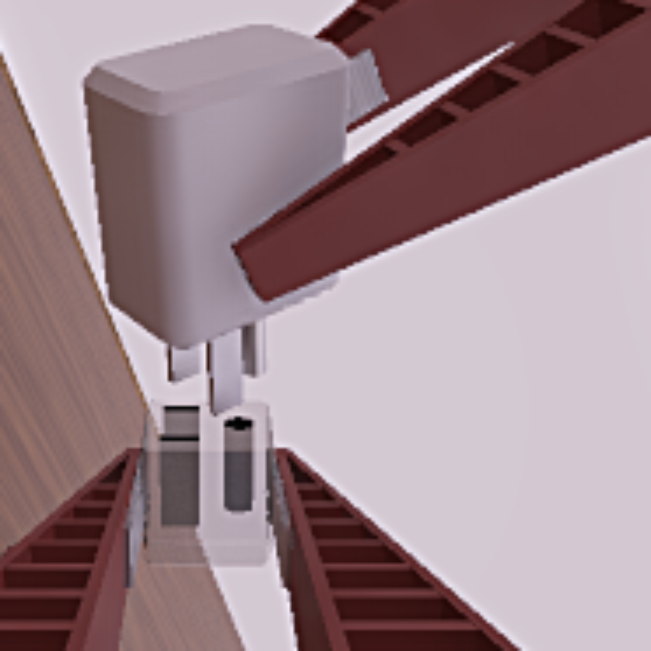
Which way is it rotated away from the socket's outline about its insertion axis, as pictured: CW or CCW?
CCW
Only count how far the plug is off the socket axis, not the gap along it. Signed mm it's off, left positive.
-3.8 mm
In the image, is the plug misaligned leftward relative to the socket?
No
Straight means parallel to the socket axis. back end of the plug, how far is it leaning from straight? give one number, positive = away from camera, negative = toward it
-11°
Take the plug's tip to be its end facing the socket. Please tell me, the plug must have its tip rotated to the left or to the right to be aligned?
To the left.
